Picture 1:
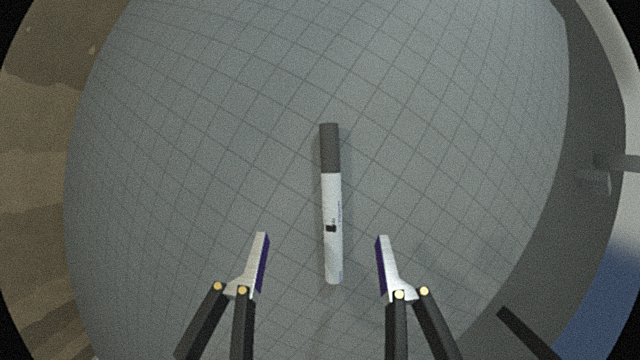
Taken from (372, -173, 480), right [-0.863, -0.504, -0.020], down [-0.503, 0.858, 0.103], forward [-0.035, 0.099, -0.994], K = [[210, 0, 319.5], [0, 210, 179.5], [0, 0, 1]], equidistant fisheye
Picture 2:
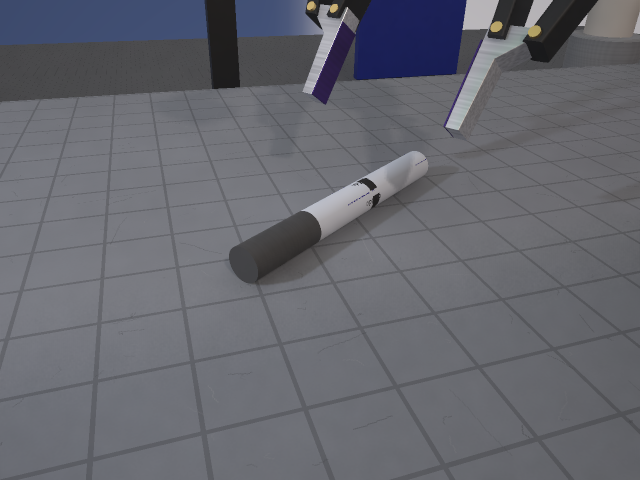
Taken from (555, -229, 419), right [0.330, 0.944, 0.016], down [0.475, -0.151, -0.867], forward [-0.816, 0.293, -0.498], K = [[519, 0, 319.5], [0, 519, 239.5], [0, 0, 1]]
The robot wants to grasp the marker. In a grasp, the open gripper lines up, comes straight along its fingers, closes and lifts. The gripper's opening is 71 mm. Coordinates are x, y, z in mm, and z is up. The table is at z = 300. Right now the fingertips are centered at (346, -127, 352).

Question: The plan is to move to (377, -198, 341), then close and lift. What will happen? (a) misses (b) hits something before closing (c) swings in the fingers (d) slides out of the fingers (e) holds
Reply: a

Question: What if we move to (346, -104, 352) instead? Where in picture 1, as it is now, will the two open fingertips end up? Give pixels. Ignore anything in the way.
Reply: (254, 262) and (356, 267)
